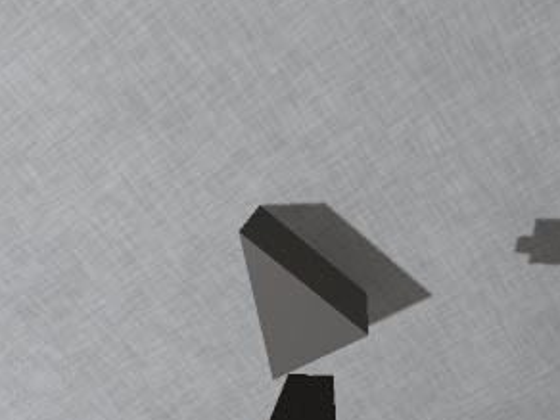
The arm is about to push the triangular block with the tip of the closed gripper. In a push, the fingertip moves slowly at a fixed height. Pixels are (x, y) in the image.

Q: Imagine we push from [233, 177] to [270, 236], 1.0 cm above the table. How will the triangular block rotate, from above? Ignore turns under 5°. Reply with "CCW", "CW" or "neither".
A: neither

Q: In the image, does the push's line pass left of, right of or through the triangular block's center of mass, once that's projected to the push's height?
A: Through it

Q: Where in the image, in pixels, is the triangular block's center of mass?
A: [300, 296]
